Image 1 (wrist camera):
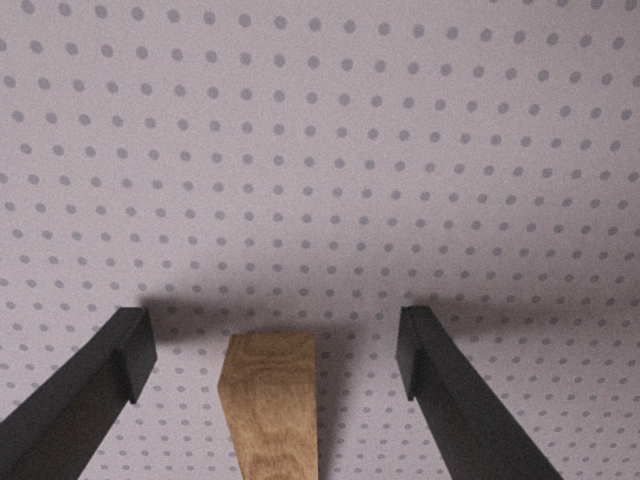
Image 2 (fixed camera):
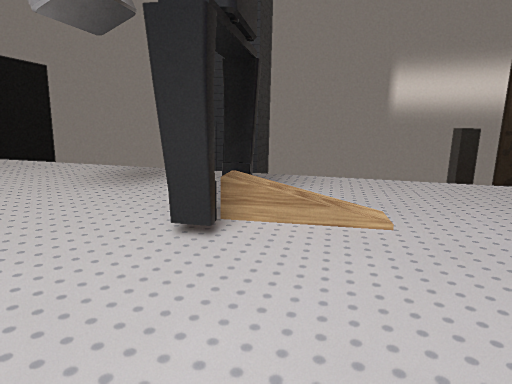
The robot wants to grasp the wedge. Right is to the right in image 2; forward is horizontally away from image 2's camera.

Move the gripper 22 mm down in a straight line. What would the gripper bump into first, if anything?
The table
